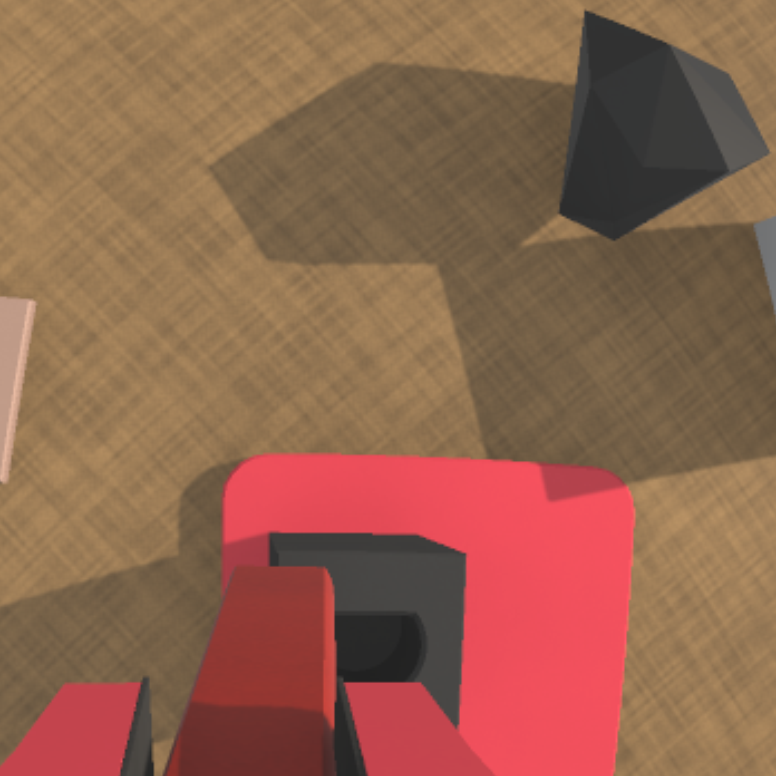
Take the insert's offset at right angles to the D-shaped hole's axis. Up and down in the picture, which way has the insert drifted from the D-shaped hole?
Up
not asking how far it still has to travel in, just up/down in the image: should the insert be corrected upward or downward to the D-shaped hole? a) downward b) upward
a
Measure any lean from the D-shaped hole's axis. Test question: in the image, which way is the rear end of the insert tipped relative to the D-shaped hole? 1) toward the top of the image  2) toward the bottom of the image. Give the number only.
2
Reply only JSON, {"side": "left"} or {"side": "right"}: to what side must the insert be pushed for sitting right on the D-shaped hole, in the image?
{"side": "right"}
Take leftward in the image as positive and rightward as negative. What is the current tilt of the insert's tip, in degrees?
-5°
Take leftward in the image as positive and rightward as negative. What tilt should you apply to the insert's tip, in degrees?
5°
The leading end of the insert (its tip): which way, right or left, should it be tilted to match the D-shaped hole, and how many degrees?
Left, 5°
